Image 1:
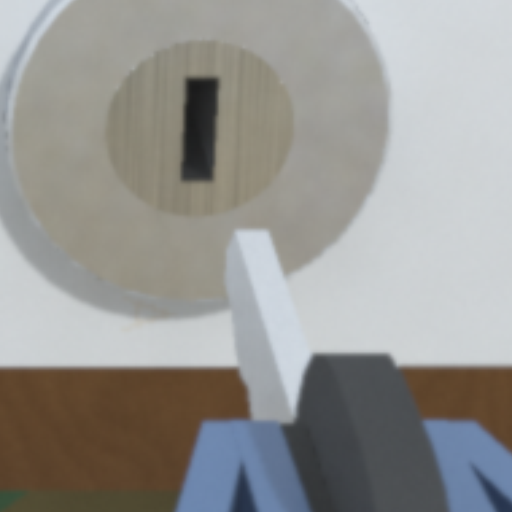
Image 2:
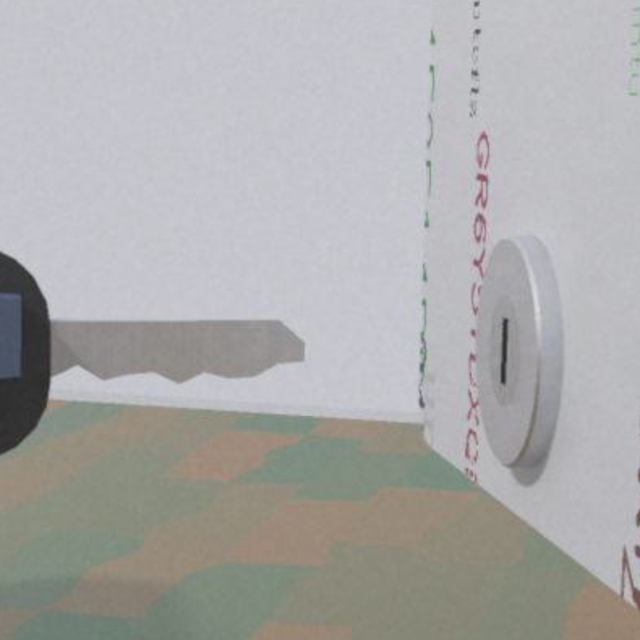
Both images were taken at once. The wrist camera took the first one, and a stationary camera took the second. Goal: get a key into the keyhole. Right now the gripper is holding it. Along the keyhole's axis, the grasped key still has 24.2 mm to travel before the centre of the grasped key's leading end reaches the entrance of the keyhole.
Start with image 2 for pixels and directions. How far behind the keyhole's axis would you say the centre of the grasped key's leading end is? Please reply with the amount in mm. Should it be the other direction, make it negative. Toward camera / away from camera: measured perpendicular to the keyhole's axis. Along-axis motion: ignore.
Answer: 0.1
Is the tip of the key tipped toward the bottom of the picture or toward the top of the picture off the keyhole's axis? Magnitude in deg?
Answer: 0 degrees
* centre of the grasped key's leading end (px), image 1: (241, 266)
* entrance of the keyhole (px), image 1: (199, 129)
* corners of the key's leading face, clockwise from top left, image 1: (226, 250), (258, 249), (256, 283), (224, 283)
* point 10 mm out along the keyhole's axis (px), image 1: (215, 181)
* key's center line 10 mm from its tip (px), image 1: (263, 339)
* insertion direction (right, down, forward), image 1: [0.01, -0.41, 0.91]
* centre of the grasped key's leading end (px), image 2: (303, 350)
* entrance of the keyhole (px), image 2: (504, 351)
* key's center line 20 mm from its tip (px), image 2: (129, 352)
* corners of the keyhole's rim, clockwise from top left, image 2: (503, 316), (508, 319), (506, 386), (500, 383)
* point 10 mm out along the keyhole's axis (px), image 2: (422, 351)
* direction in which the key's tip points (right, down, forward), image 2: [0.97, -0.01, 0.26]
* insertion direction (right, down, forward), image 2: [0.96, 0.00, 0.26]
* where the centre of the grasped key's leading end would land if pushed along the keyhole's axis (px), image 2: (504, 350)
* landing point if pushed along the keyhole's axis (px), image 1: (198, 128)
